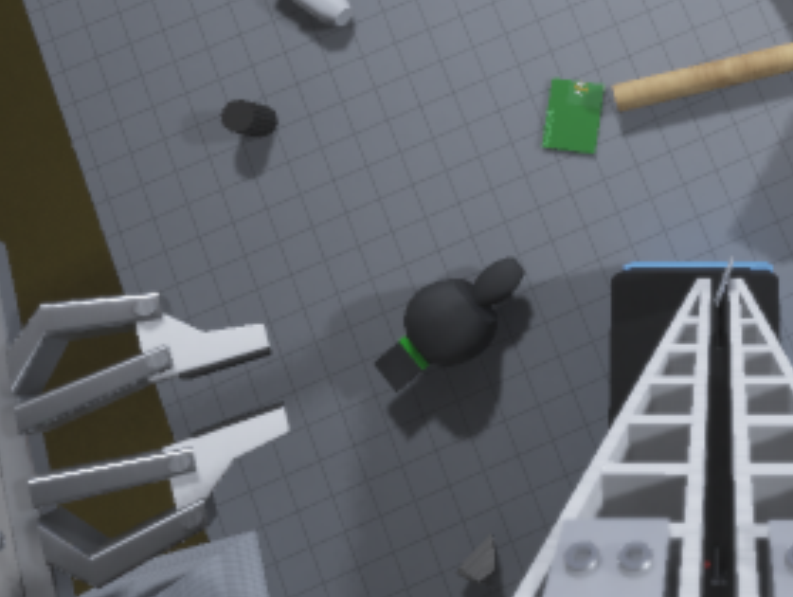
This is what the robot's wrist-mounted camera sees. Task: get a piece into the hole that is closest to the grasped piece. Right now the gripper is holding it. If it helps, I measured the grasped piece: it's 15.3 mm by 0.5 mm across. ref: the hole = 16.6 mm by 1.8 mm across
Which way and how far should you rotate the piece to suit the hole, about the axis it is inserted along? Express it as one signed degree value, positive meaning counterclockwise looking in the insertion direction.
+20°
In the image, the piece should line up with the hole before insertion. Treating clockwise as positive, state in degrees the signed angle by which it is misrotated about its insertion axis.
+20°
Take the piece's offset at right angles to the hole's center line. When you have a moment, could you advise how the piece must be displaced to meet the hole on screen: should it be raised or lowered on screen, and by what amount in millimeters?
Lowered, 16 mm
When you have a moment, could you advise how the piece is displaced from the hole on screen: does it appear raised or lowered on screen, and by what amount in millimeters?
Raised, 16 mm
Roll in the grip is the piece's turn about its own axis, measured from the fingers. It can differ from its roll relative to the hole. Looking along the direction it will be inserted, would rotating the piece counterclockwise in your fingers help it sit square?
Yes
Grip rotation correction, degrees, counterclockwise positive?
+20°
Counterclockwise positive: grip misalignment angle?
-20°
